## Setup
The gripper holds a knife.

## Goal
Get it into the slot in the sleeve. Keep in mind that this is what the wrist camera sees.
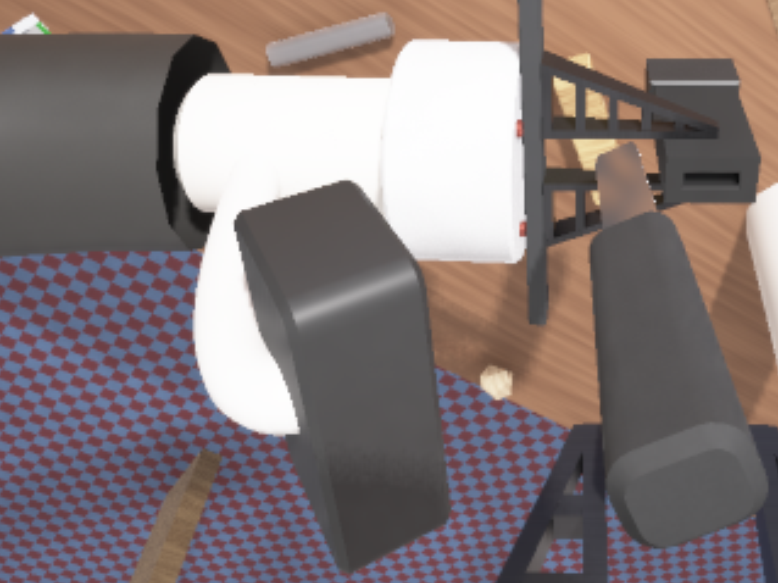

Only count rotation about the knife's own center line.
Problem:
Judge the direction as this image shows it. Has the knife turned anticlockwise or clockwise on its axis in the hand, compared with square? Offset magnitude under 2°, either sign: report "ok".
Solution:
Anticlockwise
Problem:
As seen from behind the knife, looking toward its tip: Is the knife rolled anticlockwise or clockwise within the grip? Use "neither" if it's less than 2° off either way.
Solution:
Anticlockwise
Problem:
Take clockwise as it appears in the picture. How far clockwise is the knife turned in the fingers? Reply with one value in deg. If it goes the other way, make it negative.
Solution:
-24
